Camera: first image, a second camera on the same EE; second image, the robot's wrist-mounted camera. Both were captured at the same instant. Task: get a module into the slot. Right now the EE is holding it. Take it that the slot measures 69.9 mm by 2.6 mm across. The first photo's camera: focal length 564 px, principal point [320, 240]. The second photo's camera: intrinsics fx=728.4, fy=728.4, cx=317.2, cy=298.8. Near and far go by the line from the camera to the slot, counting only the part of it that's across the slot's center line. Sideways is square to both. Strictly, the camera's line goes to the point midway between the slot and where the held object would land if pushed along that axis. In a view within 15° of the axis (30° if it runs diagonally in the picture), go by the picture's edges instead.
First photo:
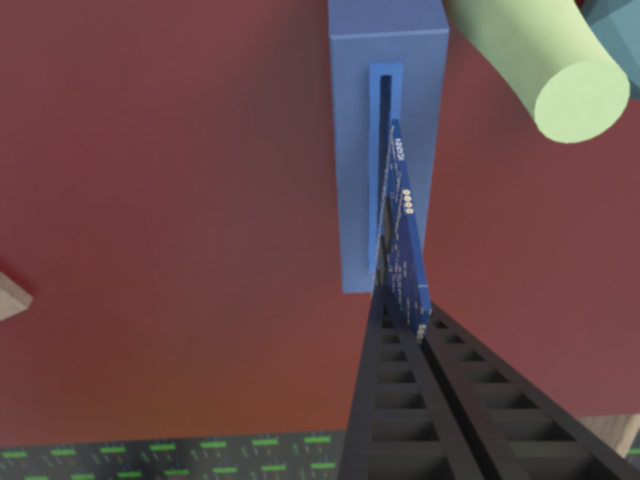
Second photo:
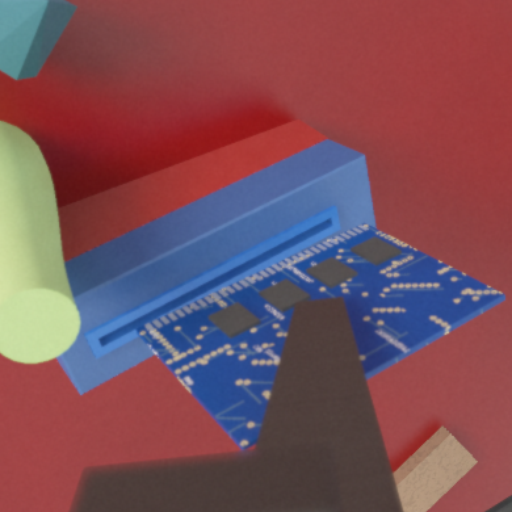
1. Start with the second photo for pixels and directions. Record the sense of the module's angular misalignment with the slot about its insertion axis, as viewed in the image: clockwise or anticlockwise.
clockwise
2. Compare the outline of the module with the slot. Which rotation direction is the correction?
Counterclockwise
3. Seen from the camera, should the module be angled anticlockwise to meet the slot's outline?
Yes
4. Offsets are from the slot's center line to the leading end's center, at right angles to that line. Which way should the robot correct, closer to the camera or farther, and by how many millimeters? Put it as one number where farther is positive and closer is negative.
-3.9 mm
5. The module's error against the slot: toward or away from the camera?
Away
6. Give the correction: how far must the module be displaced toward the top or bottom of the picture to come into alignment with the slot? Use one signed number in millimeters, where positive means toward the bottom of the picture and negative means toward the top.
+6.3 mm
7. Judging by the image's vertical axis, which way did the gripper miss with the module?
Up
